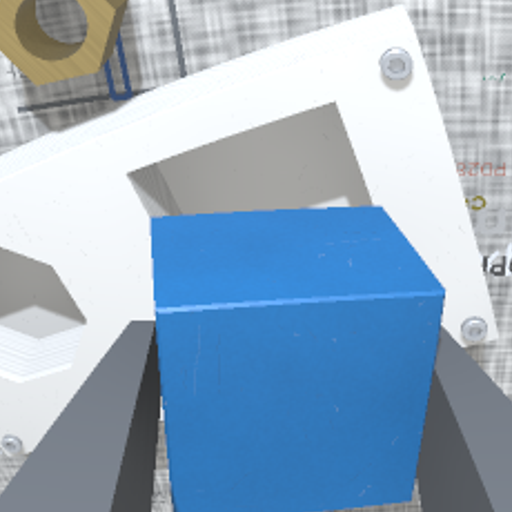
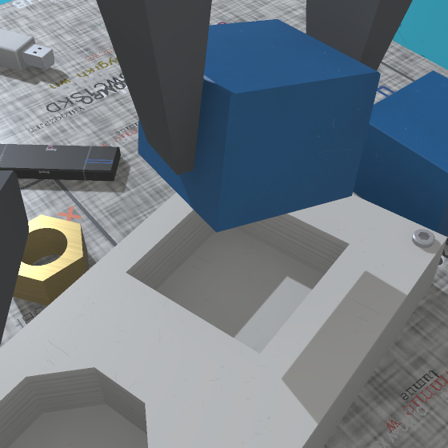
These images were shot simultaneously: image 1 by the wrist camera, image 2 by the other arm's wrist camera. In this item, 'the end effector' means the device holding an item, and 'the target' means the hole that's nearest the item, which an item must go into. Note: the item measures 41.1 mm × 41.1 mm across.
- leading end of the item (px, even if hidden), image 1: x=266, y=311
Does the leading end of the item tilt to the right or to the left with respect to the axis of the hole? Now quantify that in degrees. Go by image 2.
left, 6.6 degrees
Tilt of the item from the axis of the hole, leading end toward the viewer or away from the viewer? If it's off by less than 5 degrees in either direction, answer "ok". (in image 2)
toward
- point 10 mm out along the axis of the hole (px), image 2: x=238, y=235
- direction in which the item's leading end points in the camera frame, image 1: [-0.13, -0.57, 0.81]
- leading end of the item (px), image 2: x=242, y=175
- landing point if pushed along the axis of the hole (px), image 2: x=242, y=254
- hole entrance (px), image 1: x=268, y=229
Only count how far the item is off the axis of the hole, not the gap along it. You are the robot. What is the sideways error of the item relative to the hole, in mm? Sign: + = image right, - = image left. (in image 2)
+1.1 mm
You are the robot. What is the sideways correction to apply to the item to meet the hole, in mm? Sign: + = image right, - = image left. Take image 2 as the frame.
-1.1 mm
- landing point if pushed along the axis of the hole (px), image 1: x=275, y=226
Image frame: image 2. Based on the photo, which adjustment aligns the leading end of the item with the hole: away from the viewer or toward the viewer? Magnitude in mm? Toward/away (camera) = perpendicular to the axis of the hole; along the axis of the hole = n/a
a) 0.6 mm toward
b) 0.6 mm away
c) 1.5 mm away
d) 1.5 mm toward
d
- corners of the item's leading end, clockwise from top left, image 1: x=152, y=218, x=377, y=207, x=361, y=389, x=166, y=405
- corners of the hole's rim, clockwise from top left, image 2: x=125, y=272, x=222, y=182, x=349, y=243, x=259, y=353
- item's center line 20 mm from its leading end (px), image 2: x=251, y=105
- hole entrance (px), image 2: x=239, y=258
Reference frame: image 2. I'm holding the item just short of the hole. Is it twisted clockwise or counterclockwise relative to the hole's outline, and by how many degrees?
Clockwise, 22.1 degrees.
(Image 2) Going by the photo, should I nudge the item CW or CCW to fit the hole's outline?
Nudge it 22.1° CCW.
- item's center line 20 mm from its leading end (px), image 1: x=285, y=369
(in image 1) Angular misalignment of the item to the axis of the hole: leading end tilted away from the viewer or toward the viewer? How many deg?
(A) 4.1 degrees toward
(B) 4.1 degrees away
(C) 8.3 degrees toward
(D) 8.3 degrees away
D
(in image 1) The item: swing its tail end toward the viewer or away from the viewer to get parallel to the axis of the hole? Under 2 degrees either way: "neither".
away
